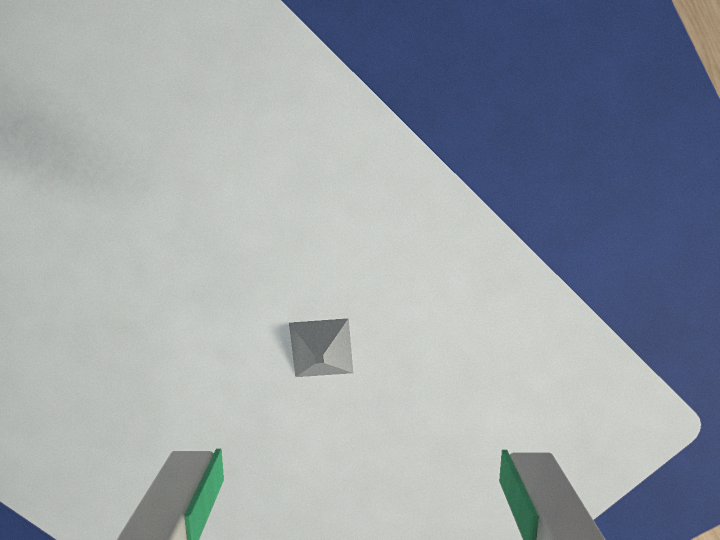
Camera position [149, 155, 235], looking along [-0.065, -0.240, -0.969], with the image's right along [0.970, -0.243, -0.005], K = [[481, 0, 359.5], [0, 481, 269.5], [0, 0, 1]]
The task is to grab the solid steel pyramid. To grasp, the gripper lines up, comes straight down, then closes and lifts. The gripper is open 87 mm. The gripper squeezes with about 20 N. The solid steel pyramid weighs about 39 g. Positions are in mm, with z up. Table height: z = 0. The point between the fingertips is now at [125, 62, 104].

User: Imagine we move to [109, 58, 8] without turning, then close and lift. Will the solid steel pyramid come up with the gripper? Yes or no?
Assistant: No

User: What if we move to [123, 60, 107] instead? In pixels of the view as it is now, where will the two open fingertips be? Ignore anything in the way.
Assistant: [213, 474] and [494, 475]

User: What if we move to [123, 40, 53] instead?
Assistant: [267, 430] and [470, 431]
